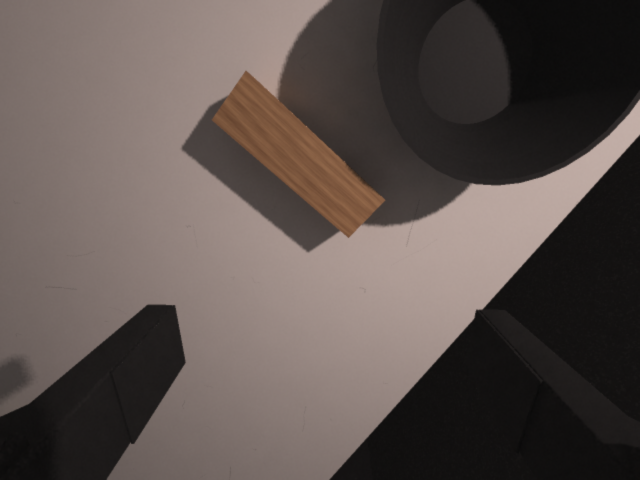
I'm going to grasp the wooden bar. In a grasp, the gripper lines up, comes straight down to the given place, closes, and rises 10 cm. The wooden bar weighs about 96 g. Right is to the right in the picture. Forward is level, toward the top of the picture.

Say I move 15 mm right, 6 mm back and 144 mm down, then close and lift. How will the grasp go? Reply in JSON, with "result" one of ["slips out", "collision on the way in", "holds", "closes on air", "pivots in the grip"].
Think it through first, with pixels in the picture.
Open fingertips: (286, 228) and (402, 229)
Their height above the table: 22 mm
Way in: clear.
The fingers overlap it by 8 mm from their tips.
They meet a corner or a slope.
That's too steep for friction to hold.
Answer: {"result": "slips out"}
